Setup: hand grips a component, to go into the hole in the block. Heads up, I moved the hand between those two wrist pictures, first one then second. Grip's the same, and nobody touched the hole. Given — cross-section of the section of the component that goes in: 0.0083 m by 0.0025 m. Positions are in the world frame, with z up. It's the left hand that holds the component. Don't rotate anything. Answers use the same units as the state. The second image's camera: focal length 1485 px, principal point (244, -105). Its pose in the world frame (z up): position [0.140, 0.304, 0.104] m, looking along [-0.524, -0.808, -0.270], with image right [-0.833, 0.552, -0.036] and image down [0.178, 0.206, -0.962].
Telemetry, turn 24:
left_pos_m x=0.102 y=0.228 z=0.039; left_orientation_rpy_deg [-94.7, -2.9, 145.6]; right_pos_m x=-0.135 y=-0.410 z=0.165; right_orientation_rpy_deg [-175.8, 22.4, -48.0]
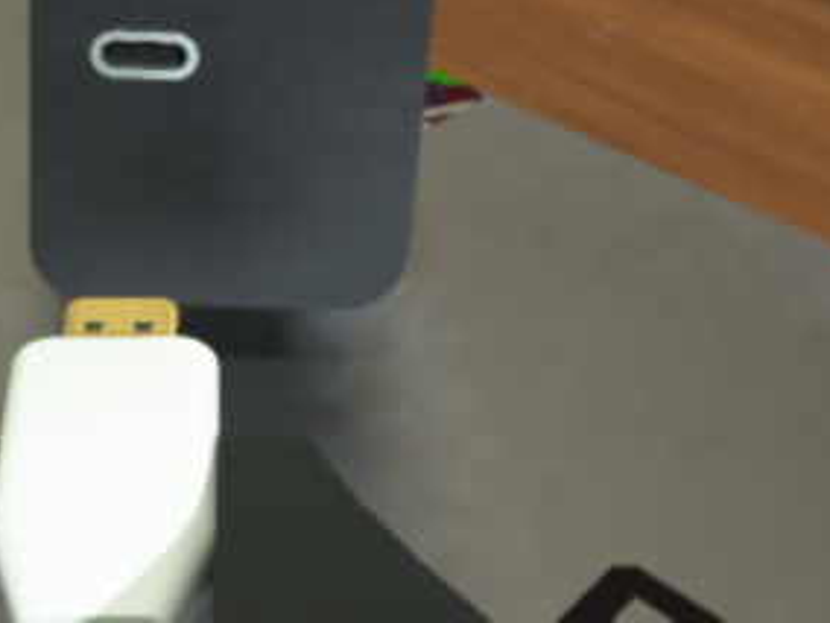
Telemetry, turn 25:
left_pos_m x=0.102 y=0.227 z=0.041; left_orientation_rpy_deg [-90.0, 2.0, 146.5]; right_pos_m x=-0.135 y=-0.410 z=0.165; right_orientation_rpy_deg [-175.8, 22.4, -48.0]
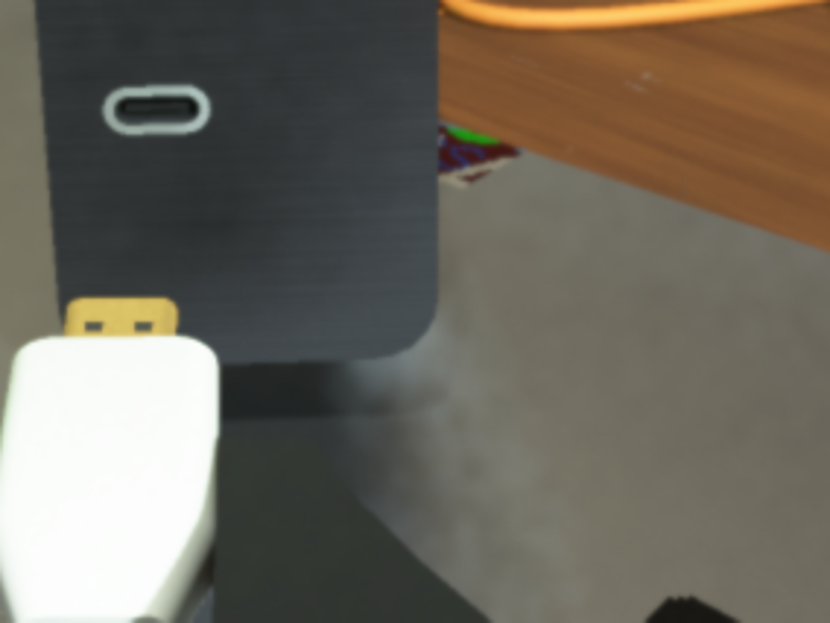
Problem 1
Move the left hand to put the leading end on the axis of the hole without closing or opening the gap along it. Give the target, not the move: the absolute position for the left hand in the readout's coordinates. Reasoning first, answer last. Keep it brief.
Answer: Now at x=0.102 y=0.227 z=0.041
Move by x=0.000 y=0.000 z=-0.003
x: 0.102 + 0.000 = 0.102
y: 0.227 + 0.000 = 0.227
z: 0.041 - 0.003 = 0.038
=> x=0.102 y=0.227 z=0.038
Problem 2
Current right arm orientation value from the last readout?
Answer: [-175.8, 22.4, -48.0]
